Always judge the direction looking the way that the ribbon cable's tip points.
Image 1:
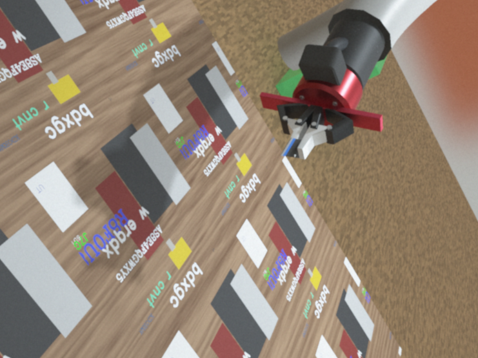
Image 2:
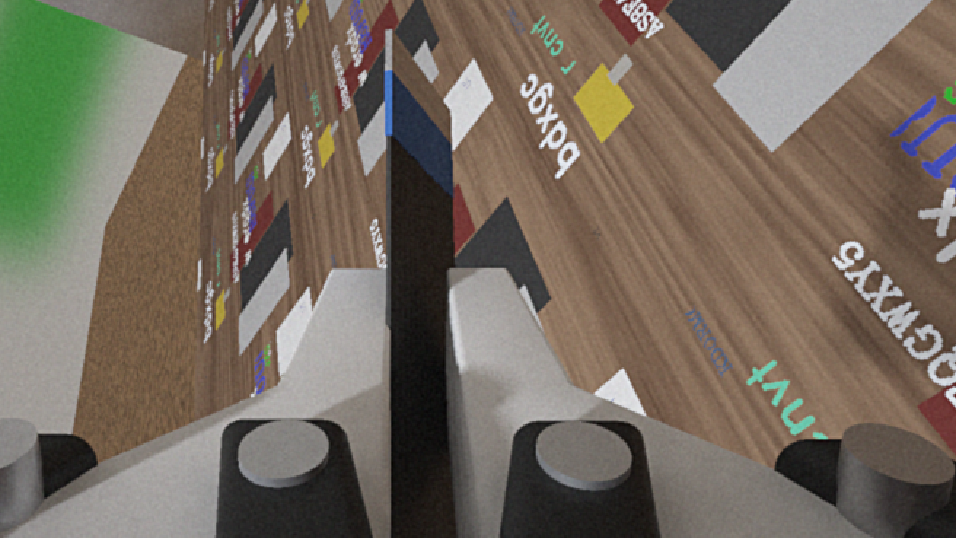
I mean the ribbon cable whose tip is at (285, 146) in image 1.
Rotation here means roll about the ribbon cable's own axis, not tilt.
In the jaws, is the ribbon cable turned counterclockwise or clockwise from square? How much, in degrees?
Counterclockwise, 19°
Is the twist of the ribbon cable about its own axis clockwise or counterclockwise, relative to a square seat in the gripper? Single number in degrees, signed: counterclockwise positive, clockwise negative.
+19
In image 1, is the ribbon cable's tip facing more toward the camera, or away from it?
Toward
